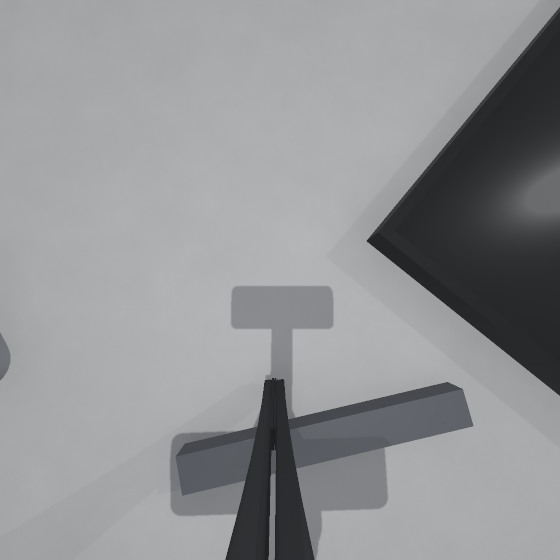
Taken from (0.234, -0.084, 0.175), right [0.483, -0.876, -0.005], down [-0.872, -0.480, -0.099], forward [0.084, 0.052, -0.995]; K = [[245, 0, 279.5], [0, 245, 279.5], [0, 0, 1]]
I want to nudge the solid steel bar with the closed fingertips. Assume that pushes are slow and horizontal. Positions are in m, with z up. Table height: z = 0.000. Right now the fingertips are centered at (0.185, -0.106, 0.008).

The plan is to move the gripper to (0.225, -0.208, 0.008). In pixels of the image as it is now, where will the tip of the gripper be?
(442, 409)

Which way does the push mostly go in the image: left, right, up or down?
right

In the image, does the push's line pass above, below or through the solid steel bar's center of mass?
Above it

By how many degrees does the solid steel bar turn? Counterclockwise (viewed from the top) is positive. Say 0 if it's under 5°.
-10
